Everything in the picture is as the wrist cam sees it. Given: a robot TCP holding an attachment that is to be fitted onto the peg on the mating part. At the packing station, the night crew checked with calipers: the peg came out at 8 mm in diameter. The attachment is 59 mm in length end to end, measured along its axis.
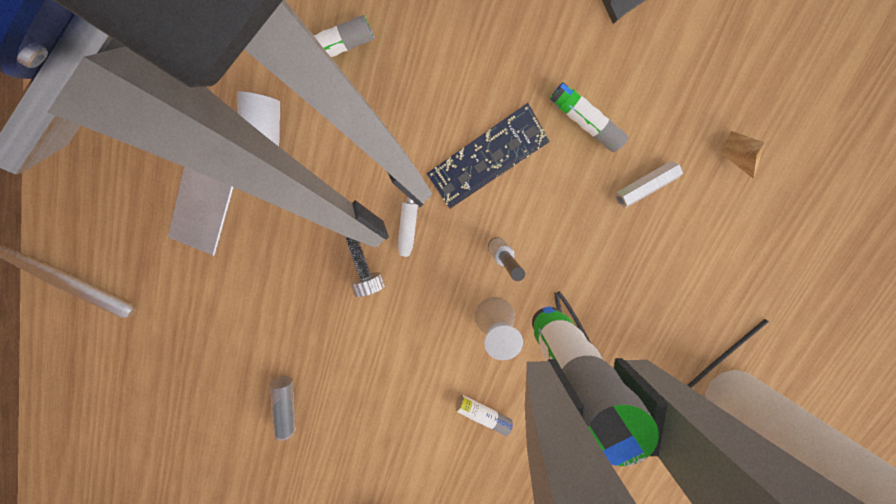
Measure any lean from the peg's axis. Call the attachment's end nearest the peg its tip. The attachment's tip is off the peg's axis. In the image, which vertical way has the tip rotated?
Down

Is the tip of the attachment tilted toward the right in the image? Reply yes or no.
yes

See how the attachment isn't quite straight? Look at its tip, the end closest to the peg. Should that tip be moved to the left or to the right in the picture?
Left

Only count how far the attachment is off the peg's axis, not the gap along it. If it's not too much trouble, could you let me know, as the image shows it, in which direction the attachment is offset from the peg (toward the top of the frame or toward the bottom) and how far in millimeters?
Toward the bottom of the frame, 2.5 mm

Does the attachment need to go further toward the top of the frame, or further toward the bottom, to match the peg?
Further toward the top

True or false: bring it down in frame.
False
